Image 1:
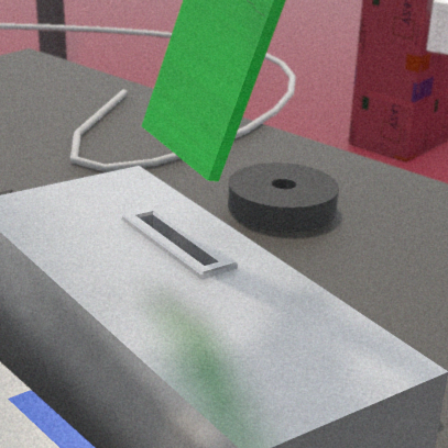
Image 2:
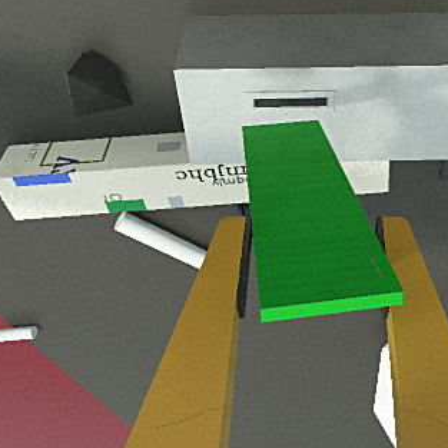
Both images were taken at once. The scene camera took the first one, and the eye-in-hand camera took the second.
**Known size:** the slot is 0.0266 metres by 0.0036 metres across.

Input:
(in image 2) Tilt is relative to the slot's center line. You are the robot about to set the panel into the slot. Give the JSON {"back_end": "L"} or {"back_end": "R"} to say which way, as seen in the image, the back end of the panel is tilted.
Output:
{"back_end": "R"}
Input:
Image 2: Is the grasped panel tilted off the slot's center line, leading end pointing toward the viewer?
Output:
no
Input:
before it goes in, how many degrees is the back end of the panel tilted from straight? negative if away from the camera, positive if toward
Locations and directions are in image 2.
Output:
+18°
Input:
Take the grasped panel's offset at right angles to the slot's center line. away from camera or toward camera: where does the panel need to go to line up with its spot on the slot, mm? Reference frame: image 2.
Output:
away from camera, 2.4 mm
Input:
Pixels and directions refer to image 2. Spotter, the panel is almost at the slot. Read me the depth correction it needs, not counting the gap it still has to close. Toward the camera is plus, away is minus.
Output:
-2.4 mm
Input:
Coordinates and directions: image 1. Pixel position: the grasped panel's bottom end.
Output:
(178, 153)
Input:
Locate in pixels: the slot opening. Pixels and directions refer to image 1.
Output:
(177, 236)
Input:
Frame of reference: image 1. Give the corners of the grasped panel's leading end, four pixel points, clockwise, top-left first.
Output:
(141, 126), (152, 128), (218, 182), (207, 181)
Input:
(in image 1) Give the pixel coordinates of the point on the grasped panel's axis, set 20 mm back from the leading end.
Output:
(210, 62)
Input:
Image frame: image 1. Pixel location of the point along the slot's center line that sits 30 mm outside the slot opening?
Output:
(178, 100)
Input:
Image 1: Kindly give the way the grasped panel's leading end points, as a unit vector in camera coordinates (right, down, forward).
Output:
[-0.37, 0.84, 0.40]
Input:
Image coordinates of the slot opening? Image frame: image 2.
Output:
(290, 103)
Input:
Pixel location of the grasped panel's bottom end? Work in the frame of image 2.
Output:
(280, 126)
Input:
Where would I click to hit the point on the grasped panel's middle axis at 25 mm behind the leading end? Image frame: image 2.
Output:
(288, 154)
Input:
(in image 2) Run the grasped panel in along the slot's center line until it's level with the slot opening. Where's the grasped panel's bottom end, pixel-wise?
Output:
(280, 98)
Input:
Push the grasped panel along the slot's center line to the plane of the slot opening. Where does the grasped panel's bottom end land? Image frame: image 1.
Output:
(178, 227)
